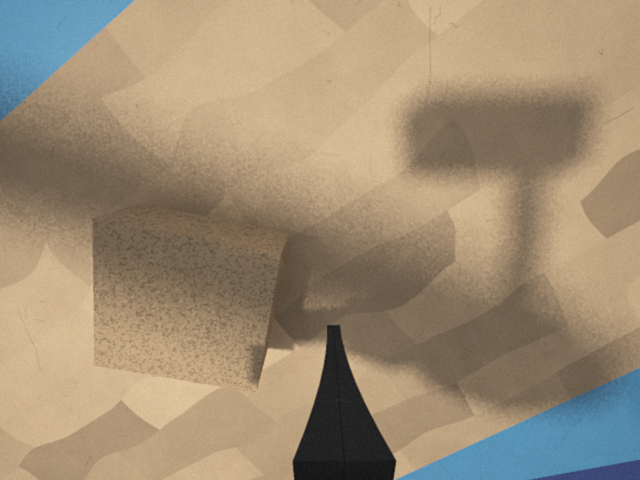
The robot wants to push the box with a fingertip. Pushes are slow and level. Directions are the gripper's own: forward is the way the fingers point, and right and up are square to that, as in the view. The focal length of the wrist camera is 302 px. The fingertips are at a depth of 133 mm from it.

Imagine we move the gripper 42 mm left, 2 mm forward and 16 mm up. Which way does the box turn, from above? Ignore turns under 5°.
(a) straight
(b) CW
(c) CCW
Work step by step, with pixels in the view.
The push goes from (333, 330) to (234, 299).
In the view, it goes mostly left.
The center of mass is at (196, 295). Projected to the push's height, it's at (189, 304).
The push's line passes above the center of mass.
Pushing left, above the center of mass, turns it counterclockwise.
Answer: c

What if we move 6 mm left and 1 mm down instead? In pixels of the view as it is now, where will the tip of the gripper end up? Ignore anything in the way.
(320, 332)

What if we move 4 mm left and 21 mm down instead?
(324, 366)

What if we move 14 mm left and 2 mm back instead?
(301, 333)
